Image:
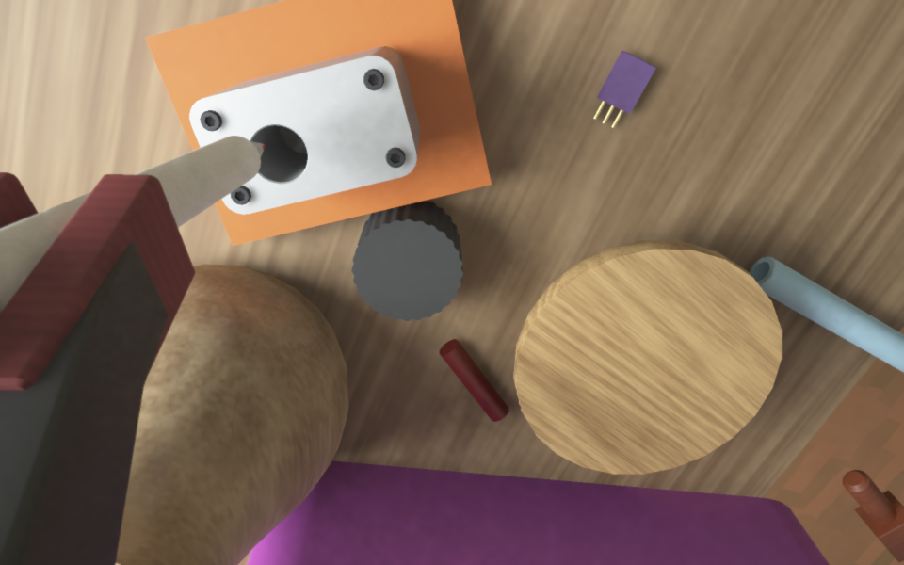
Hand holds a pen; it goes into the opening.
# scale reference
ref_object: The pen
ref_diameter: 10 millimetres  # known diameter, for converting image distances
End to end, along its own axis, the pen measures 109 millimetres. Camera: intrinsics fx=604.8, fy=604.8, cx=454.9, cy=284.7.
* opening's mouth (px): (278, 154)
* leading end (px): (262, 145)
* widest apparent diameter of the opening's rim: 61 px
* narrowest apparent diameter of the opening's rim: 54 px
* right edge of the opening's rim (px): (307, 154)
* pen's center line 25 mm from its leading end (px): (225, 165)
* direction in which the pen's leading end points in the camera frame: [0.00, -0.37, 0.93]
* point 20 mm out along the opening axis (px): (258, 174)
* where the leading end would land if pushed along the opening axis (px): (271, 138)

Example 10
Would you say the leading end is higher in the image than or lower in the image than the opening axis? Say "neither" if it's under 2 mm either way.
higher

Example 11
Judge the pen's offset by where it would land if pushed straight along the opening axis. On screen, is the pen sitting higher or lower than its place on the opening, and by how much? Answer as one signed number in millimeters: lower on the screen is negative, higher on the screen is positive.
+4.2 mm

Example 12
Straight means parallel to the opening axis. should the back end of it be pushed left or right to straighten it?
right

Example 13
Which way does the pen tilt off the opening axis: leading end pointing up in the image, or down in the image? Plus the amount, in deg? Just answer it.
down, 3°
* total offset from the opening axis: 4.4 mm
